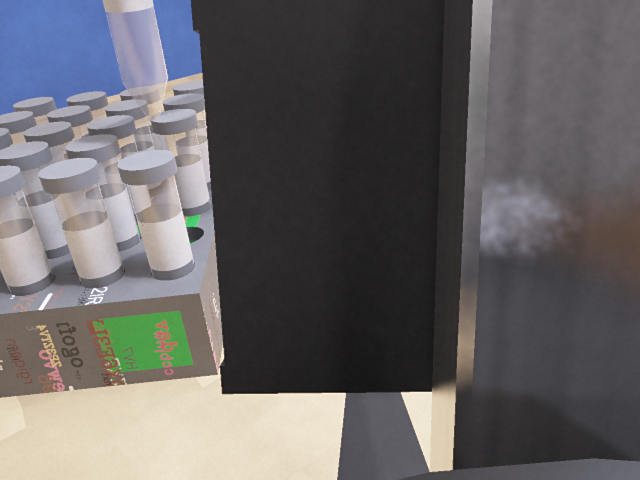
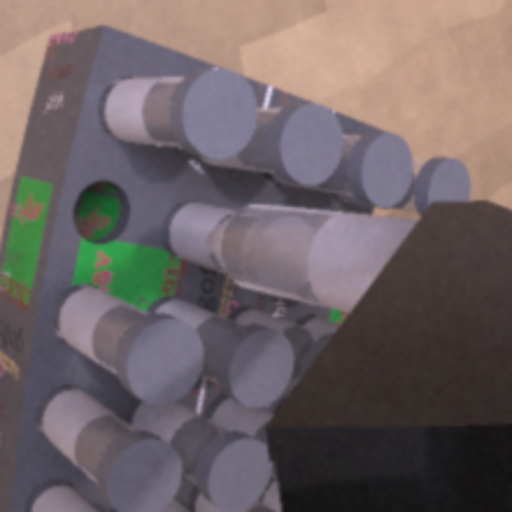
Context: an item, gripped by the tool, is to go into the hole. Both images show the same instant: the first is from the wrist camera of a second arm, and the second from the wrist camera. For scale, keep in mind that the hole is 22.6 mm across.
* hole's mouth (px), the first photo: [184, 235]
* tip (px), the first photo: [154, 118]
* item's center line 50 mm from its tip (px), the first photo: [131, 15]
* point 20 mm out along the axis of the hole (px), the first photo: [177, 204]
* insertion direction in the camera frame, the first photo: [0.09, 0.87, 0.48]
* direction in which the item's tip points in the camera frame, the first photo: [0.06, 0.85, 0.52]
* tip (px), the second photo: [214, 239]
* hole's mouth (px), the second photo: [102, 212]
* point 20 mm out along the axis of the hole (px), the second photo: [128, 220]
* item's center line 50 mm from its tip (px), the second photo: [335, 259]
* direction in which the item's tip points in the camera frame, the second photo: [-0.72, -0.11, 0.68]
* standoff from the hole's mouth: 69.2 mm
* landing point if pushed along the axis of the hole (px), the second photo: [106, 209]
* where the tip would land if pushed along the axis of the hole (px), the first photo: [181, 237]
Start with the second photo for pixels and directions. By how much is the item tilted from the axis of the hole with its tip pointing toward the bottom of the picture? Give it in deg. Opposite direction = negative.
3
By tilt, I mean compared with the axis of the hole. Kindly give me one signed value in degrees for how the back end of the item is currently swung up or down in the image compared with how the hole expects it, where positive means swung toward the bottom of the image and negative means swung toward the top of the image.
-3°
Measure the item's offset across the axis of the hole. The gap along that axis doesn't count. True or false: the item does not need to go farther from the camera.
True
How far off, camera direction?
1.1 mm too far from the camera.
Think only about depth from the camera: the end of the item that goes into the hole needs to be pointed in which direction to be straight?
Toward the camera
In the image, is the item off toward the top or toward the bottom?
Top
